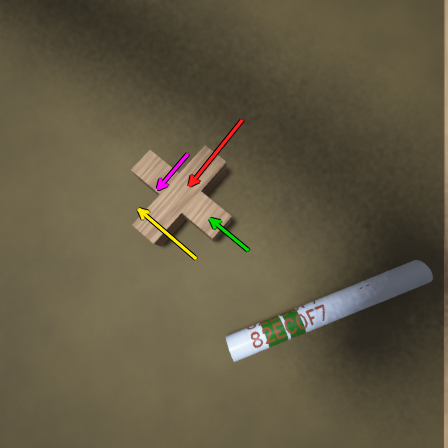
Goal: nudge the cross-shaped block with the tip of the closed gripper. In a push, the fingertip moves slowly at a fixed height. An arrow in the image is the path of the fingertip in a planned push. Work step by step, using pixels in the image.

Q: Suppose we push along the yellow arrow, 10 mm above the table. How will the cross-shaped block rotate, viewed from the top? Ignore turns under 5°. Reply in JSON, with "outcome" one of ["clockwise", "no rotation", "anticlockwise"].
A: Center of mass: (182, 197)
Path: (195, 258) to (139, 210)
Looking along the push, its line passes 27 mm left of the center of mass.
Pushing on the left turns it clockwise.
Answer: {"outcome": "clockwise"}
